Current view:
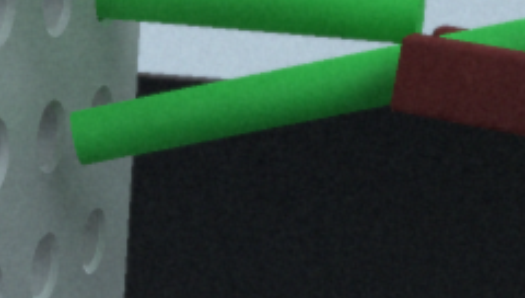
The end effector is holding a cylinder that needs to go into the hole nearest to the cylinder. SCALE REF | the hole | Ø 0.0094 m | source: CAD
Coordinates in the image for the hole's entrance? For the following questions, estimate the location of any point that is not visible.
(51, 136)
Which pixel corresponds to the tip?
(77, 138)
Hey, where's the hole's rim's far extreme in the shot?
(62, 137)
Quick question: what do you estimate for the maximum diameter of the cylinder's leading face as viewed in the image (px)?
55 px
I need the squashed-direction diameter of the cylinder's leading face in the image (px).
9 px
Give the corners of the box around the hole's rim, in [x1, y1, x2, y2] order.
[39, 106, 63, 166]
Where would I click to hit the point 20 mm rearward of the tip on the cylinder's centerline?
(206, 112)
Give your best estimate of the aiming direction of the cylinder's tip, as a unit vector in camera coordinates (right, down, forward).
[-0.96, 0.19, 0.19]
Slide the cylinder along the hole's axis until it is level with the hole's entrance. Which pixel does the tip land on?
(51, 135)
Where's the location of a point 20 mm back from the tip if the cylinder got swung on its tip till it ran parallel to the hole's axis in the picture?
(203, 153)
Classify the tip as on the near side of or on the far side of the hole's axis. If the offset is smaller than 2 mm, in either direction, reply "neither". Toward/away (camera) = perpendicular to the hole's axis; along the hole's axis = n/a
neither
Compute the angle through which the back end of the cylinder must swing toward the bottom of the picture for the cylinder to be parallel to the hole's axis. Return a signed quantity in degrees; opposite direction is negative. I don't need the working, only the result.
18
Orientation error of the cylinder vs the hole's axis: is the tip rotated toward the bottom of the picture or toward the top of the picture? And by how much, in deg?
Down, 18°
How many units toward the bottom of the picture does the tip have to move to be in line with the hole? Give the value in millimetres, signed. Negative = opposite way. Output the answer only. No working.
0.2
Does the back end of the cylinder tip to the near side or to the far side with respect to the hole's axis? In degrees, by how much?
Far side, 11°
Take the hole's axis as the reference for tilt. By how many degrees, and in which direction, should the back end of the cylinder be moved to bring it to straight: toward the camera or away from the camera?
11°, toward the camera
